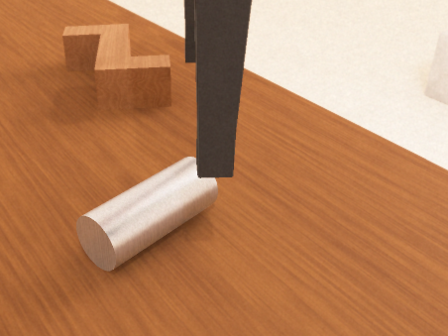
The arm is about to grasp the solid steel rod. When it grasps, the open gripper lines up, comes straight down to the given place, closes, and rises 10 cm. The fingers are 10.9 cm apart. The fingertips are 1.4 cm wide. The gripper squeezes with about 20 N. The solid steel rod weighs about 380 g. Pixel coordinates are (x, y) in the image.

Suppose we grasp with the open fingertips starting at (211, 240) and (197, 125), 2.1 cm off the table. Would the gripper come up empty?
Yes
